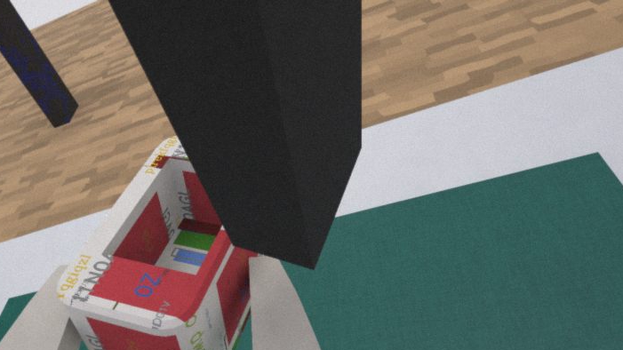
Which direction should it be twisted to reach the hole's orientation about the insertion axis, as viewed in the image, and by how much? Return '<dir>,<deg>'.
counterclockwise,6

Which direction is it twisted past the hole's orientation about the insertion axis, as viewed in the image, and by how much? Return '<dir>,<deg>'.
clockwise,6

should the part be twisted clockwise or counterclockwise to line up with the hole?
counterclockwise

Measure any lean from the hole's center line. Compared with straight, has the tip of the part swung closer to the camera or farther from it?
farther

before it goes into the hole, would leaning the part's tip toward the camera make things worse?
no

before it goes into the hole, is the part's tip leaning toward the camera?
no

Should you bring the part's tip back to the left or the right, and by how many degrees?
The left, 8°

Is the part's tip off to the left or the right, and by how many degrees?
The right, 8°

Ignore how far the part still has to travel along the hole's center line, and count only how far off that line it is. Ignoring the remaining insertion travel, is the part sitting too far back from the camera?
No.

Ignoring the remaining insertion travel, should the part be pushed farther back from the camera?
Yes.

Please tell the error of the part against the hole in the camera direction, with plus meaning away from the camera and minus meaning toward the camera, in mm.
-11.4 mm

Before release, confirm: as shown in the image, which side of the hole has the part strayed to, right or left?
Right

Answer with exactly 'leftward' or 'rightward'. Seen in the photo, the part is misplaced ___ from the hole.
rightward
